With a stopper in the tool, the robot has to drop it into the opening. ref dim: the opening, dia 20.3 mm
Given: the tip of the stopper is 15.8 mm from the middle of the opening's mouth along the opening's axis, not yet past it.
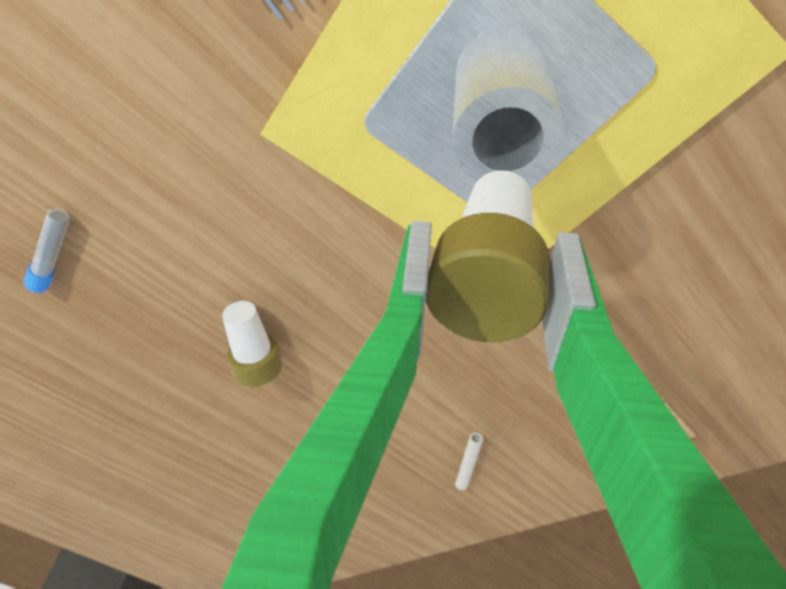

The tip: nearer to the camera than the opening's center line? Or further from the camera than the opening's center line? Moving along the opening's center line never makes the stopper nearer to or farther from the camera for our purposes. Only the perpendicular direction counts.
Further
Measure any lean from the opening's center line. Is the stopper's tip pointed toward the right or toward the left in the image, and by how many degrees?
Toward the right, 7°
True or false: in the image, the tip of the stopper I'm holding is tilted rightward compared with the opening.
True
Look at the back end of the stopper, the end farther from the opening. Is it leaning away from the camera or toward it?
Toward it
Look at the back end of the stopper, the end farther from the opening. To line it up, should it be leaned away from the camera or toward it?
Away
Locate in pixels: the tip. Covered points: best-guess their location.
(501,197)
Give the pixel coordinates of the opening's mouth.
(507,140)
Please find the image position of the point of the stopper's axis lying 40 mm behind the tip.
(486,288)
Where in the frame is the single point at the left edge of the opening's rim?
(472,145)
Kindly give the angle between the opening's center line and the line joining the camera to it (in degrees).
28 degrees
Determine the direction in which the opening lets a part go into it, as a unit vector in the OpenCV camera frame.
[0.10, -0.68, 0.72]
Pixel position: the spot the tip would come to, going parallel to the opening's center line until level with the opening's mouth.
(499,167)
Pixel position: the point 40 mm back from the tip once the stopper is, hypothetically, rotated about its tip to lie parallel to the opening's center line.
(508,295)
